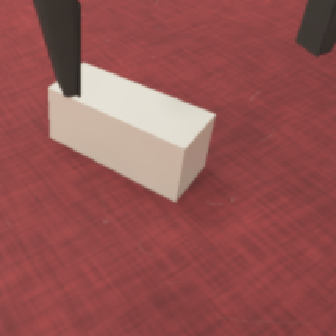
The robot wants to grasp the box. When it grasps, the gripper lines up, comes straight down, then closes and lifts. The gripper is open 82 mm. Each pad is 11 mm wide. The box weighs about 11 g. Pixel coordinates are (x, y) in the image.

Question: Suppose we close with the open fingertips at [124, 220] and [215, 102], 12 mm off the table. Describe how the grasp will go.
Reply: It's held firmly, and lifts cleanly.
